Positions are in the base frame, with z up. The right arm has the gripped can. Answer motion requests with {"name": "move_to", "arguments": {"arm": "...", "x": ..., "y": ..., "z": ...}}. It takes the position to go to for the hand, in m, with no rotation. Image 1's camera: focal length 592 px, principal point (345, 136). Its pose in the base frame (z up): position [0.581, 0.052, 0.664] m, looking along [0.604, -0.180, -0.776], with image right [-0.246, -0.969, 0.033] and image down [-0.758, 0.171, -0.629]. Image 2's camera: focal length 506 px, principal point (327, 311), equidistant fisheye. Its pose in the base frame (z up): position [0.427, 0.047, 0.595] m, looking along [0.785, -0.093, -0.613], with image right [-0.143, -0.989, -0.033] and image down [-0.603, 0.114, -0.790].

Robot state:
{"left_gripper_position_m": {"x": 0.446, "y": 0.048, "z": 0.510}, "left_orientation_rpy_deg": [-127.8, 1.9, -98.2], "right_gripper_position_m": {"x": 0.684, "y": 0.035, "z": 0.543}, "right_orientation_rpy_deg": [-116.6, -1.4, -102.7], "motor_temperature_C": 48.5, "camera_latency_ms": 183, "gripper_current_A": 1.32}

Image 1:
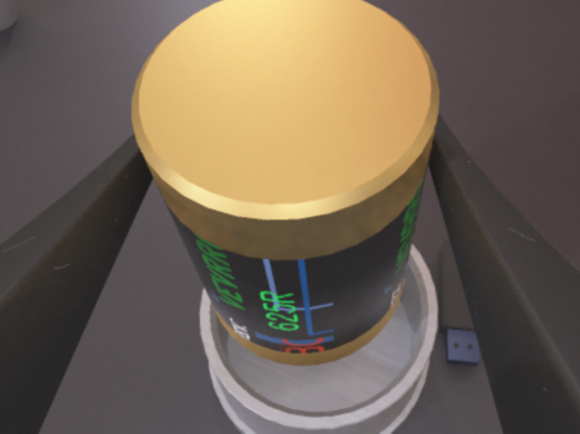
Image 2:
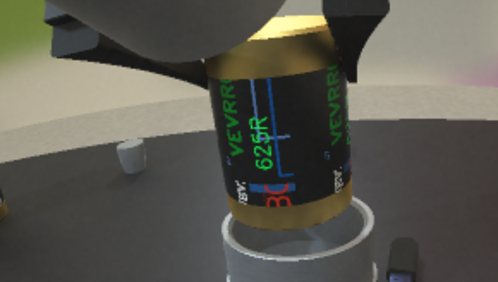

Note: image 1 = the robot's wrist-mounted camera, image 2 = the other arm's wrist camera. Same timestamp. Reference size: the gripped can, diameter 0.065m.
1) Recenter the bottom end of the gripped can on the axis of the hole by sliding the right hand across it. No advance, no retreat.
{"name": "move_to", "arguments": {"arm": "right", "x": 0.674, "y": 0.033, "z": 0.543}}
